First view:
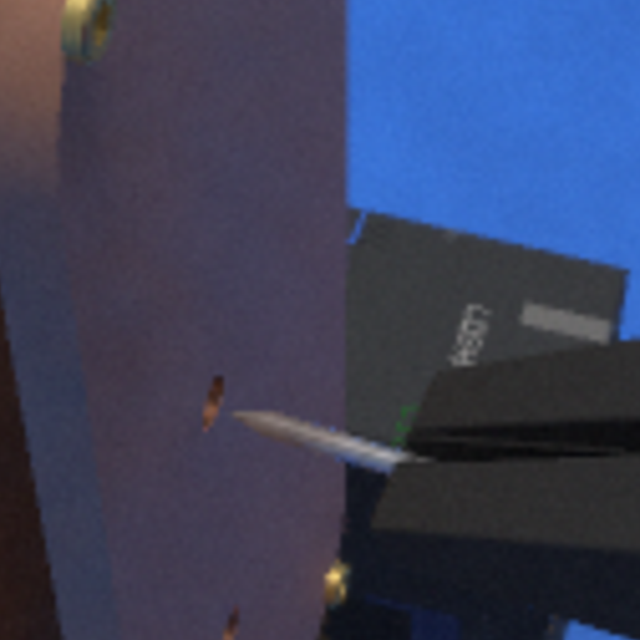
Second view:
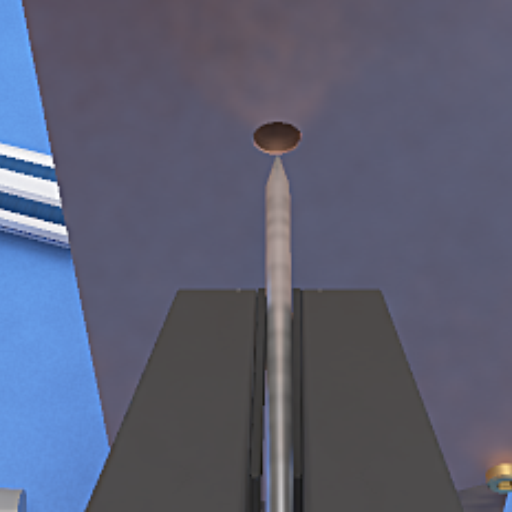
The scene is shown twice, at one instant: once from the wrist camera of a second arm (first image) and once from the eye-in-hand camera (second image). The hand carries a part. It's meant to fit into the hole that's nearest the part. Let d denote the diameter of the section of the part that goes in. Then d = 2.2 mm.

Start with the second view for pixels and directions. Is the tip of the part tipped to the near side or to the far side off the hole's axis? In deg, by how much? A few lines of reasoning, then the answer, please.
If it were straight, the part would be seen about 52° from end-on
It's seen about 54° from end-on
Its tail end leans 54 - 52 = 2° to the far side, so its tip points to the near side
=> 2° to the near side
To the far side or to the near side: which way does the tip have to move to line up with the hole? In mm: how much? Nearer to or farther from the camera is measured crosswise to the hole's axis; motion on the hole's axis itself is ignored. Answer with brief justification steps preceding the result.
The second view: tip at (277,156), hole at (277,138)
The first view: tip at (230,412), hole at (213,401)
Let g be the gap along the axis, d the offset away from the second view's camera, and s the offset to the right in the second view
s ≈ 0.0 mm
In the second view it looks 1.7 mm out along the axis: 0.78 g + 0.63 d = 1.7
In the first view it looks 1.5 mm out along the axis: 0.97 g + 0.2 d + 0.14 s = 1.5
Solving: g = 1.3 mm, d = 1.1 mm
=> 1.1 mm to the near side
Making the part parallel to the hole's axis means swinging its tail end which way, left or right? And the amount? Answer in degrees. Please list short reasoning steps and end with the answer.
Tip at (277,156)
30 mm back along its center line: (280,496)
If it were straight, that would be at (287,488)
The difference has a component of 7.0 px left
At about 13.45 px/mm, that's 7.0 / 13.45 = 0.5 mm
Its tail end leans asin(0.5 / 30) = 1° that way, so its tip points right
=> 1° right
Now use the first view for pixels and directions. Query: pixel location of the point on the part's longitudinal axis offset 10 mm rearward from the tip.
(345,447)
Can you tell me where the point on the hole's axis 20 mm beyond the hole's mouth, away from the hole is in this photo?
(447,462)
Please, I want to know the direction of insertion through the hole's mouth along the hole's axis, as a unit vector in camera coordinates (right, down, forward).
[-0.96, -0.25, 0.09]
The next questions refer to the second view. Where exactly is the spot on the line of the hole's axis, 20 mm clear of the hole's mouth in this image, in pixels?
(282,336)
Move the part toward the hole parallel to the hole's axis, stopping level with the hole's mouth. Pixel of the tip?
(277,145)
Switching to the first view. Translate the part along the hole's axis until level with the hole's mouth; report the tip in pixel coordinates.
(214,408)
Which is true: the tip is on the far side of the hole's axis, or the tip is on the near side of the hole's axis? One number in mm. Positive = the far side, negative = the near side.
0.8
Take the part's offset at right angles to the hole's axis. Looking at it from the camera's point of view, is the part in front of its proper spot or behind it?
behind
